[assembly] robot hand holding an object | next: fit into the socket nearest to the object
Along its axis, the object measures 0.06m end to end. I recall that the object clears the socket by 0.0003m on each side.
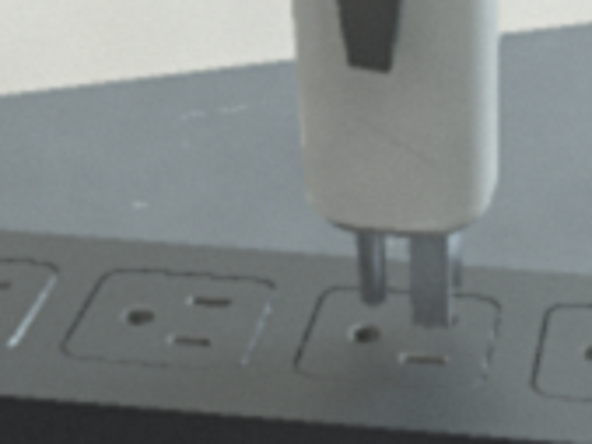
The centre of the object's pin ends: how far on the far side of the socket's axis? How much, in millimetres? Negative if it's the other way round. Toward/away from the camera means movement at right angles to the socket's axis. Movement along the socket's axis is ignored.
0.7
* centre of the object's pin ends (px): (407, 302)
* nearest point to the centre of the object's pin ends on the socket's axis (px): (398, 305)
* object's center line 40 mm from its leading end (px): (399, 67)
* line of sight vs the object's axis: 59 degrees
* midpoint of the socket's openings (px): (399, 336)
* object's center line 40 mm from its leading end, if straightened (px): (399, 67)
